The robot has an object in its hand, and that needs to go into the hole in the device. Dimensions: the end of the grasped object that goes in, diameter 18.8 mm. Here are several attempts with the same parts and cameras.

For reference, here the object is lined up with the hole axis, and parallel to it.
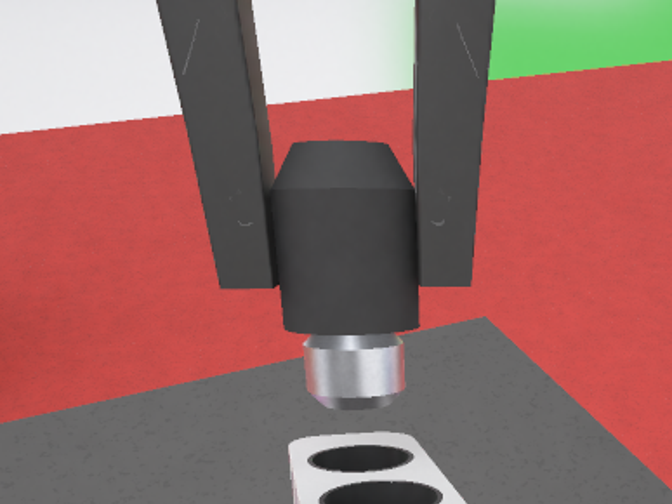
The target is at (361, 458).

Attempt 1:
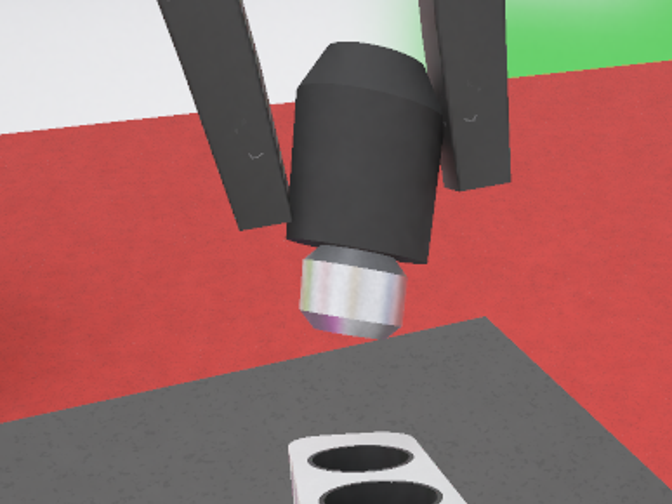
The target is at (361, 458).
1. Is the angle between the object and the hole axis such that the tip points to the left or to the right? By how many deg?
left, 9.8°

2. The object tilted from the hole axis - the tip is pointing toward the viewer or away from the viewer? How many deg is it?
toward, 4.5°

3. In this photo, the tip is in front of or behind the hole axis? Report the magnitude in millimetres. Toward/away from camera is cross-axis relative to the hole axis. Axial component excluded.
in front, 2.8 mm

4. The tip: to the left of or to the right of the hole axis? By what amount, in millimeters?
left, 0.6 mm
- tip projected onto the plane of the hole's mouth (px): (358, 461)

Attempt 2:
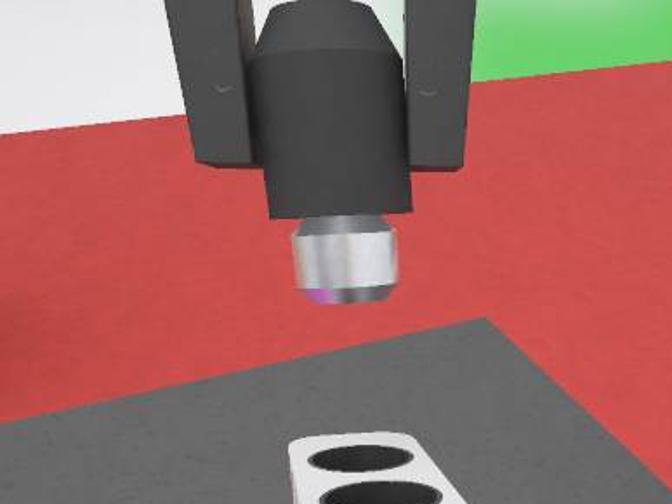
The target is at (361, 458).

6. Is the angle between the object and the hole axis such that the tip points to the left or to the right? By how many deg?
right, 2.3°

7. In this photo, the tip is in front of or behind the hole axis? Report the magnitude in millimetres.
in front, 0.1 mm

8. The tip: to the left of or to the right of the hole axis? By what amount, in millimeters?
0.0 mm
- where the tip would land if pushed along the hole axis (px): (360, 458)

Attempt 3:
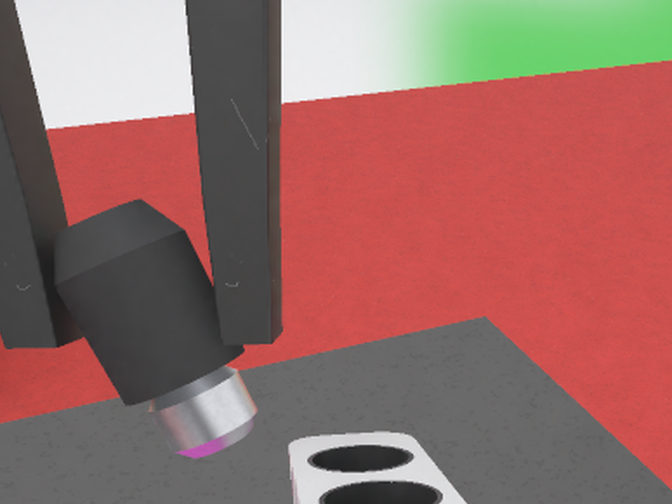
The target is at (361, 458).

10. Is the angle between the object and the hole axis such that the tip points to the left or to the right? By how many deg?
right, 20.9°

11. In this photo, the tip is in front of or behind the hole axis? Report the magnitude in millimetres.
behind, 8.5 mm

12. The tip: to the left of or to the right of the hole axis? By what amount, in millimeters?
left, 27.1 mm
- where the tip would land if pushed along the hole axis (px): (223, 455)

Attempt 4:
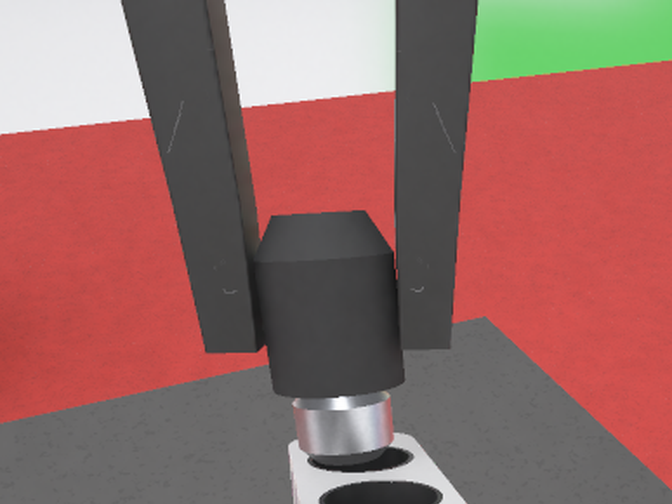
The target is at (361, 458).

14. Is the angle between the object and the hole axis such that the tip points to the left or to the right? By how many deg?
right, 2.9°

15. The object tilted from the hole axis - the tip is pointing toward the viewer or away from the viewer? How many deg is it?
away, 0.5°

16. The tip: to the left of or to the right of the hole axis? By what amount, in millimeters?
left, 2.4 mm
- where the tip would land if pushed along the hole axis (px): (348, 458)

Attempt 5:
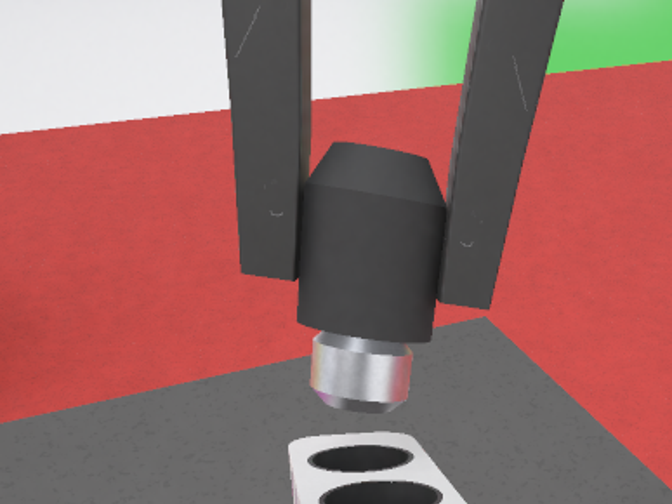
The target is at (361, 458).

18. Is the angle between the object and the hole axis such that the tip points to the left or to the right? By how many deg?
left, 9.0°

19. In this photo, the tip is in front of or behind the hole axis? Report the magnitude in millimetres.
0.0 mm

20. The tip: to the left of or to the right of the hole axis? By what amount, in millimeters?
right, 0.1 mm
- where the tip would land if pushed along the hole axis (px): (361, 458)

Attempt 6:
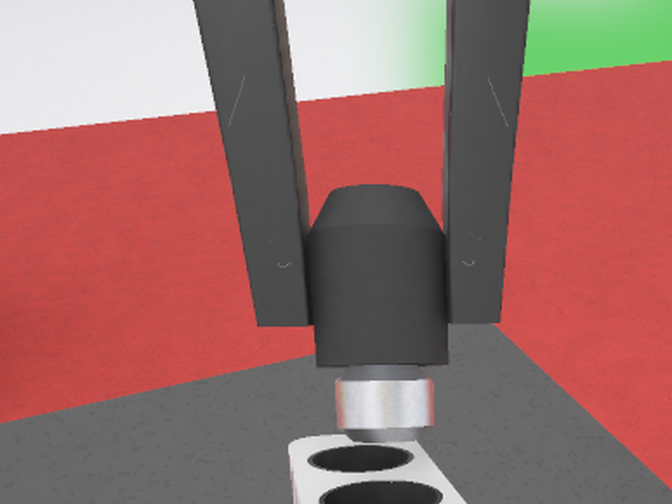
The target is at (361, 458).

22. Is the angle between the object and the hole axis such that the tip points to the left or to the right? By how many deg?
left, 0.3°

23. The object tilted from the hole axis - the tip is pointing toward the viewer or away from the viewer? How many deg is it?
toward, 10.1°

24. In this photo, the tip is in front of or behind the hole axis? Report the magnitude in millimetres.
in front, 2.8 mm

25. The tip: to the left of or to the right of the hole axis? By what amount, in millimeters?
right, 5.3 mm
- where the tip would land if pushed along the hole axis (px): (387, 460)

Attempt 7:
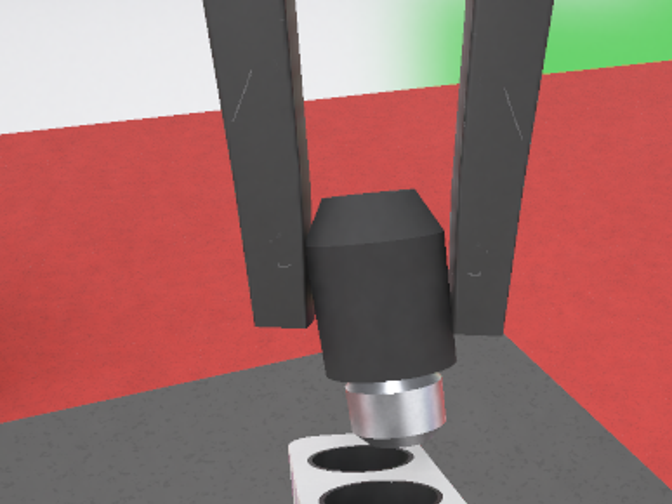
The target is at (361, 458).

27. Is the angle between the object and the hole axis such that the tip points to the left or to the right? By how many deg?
right, 5.1°

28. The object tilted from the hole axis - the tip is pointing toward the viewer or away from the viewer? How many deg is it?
away, 2.5°

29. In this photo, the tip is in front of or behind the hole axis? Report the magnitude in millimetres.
behind, 0.7 mm

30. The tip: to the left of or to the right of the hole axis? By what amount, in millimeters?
right, 8.2 mm
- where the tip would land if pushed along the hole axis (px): (401, 455)
